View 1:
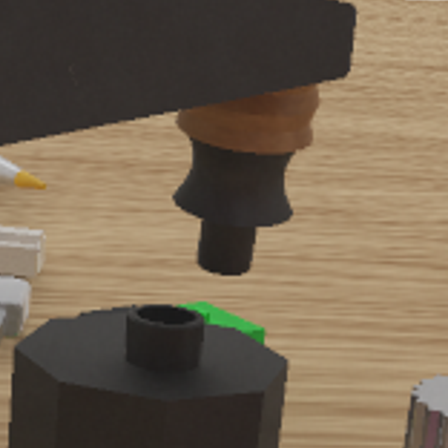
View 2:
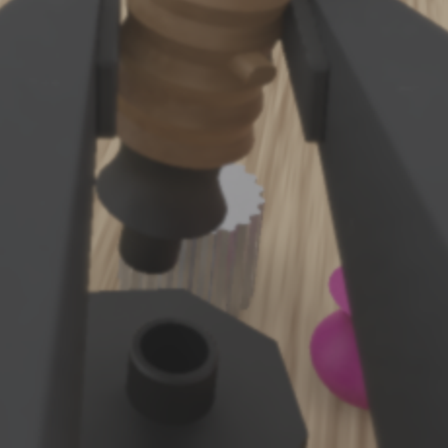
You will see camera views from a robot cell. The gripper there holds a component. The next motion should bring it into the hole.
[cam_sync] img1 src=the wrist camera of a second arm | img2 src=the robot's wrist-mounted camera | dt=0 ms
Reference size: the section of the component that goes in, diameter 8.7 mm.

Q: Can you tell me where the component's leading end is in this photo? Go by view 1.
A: (223, 265)
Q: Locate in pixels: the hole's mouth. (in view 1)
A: (166, 315)
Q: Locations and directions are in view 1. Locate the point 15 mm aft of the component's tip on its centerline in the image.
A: (237, 174)
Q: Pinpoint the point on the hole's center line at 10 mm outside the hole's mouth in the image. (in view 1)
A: (172, 252)
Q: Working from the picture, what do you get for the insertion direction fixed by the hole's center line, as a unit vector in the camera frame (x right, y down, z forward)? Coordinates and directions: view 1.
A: [-0.07, 0.92, 0.39]
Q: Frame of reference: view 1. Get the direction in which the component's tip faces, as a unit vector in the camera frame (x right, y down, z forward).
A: [-0.11, 0.86, 0.49]
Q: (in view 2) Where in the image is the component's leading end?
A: (147, 254)
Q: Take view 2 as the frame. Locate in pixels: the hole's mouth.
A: (174, 347)
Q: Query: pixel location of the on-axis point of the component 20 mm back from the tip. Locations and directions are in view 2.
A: (175, 134)
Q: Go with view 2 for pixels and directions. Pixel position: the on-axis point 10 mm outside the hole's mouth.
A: (180, 286)
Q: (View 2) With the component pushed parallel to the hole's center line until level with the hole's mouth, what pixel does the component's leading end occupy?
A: (144, 292)
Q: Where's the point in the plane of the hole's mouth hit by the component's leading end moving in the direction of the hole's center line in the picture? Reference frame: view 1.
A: (219, 305)
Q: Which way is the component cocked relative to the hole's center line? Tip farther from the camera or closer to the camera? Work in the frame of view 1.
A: farther
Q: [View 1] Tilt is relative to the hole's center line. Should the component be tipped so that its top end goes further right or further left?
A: left
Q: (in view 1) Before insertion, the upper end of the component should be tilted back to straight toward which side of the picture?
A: Left
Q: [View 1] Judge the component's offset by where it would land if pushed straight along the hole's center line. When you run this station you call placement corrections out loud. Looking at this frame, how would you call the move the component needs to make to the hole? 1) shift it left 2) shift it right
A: 1
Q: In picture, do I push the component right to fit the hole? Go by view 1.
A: No
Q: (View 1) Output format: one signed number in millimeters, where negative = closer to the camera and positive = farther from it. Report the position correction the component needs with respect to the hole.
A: -7.8
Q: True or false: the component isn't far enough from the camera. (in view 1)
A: False
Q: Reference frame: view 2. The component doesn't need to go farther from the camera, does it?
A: No, it doesn't.
